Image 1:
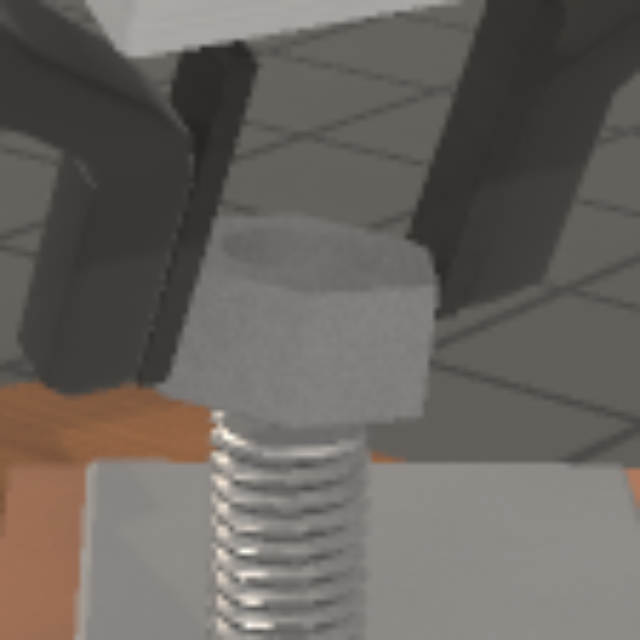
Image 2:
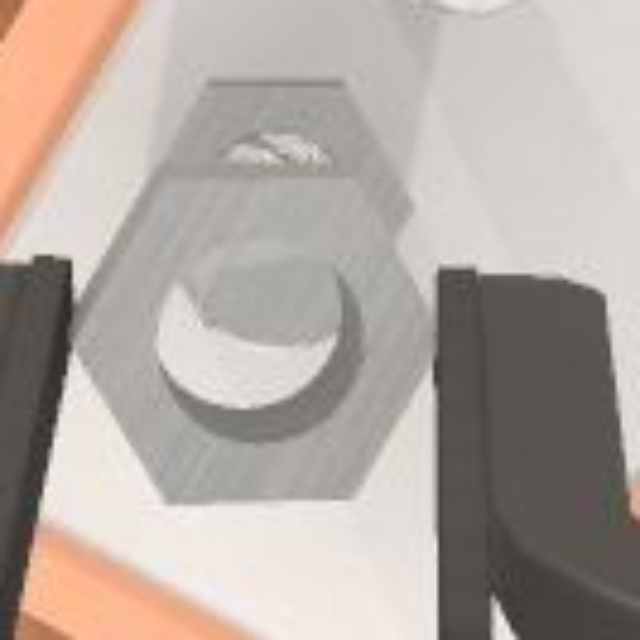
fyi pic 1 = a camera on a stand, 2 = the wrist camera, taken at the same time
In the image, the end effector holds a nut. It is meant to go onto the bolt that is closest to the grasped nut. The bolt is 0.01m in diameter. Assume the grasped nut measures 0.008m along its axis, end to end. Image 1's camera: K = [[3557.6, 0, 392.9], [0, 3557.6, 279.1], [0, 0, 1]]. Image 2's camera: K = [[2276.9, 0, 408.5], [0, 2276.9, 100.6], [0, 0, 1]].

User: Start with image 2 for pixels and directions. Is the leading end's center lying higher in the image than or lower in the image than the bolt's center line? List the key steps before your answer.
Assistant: Leading end at (245, 312), bolt at (278, 266)
Gap along the axis ≈ 3.4 mm
Pushed straight on, it lands at (245, 302)
Its miss has a component of 35.8 px toward the bottom of the picture
Scale that way ≈ 18.29 px/mm
Offset = 35.8 / 18.29 = 2.0 mm
Answer: Lower
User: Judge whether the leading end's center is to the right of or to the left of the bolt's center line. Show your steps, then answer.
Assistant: Leading end at (245, 312), bolt at (278, 266)
Gap along the axis ≈ 3.4 mm
Pushed straight on, it lands at (245, 302)
Its miss has a component of 33.0 px to the left
Scale that way ≈ 18.48 px/mm
Offset = 33.0 / 18.48 = 1.8 mm
Answer: Left
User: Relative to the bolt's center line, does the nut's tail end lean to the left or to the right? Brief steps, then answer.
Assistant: Leading end at (245, 312)
10 mm back along its center line: (264, 347)
If it were straight, that would be at (243, 346)
The difference has a component of 20.7 px to the right
At about 20.71 px/mm, that's 20.7 / 20.71 = 1.0 mm
Its tail end leans asin(1.0 / 10) = 6° that way, so its leading end points to the left
Answer: Right
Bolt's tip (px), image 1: (293, 422)
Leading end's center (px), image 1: (287, 385)
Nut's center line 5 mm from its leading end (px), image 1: (296, 307)
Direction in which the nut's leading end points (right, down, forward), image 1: [-0.12, 0.96, 0.26]
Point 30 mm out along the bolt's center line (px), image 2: (283, 370)
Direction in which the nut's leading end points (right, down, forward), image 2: [-0.16, -0.08, 0.98]
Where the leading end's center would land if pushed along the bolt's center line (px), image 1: (285, 437)
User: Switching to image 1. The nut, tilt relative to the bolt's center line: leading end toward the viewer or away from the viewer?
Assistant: Toward
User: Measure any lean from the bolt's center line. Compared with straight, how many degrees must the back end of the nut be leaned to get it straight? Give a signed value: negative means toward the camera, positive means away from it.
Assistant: -3°
